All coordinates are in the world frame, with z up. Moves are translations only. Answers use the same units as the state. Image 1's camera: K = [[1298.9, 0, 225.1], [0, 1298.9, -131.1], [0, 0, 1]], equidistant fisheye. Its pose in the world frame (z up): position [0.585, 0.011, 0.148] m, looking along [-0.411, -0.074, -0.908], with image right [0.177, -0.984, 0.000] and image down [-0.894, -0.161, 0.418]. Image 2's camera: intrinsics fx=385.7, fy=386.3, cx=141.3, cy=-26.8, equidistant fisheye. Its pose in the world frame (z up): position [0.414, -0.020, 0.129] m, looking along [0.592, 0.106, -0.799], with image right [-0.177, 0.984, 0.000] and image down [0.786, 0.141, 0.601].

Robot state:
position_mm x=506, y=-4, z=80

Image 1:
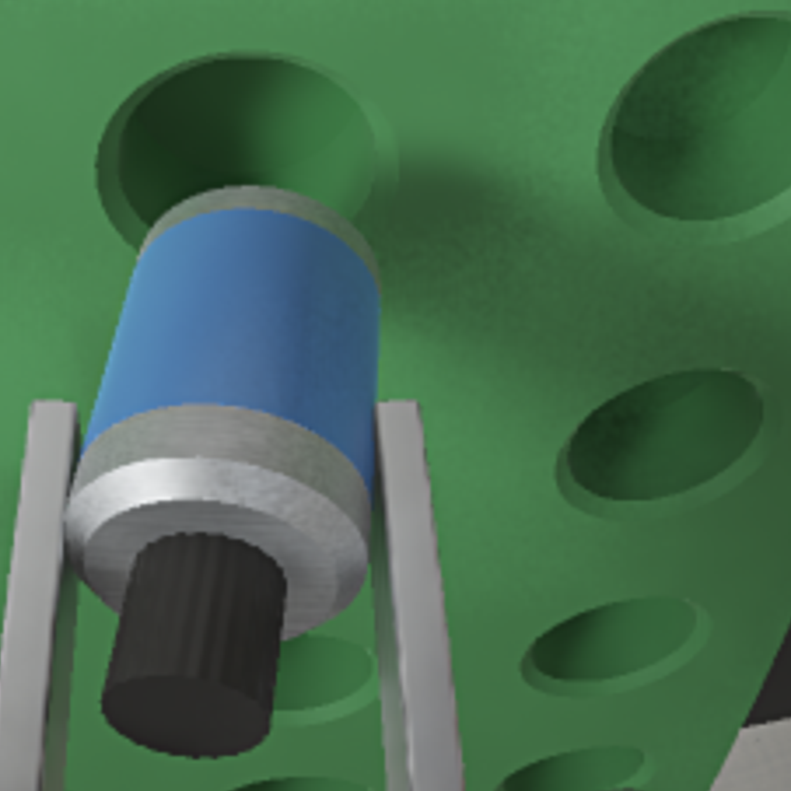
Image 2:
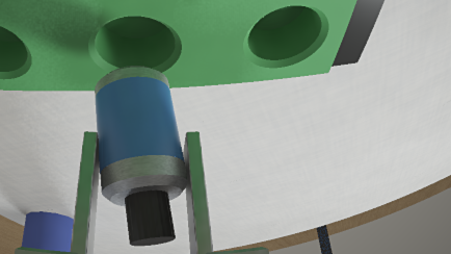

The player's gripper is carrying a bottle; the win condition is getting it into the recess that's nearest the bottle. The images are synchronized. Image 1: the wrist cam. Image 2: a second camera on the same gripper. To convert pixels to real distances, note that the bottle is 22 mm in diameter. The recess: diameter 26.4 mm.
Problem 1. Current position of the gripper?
x=506, y=-4, z=80
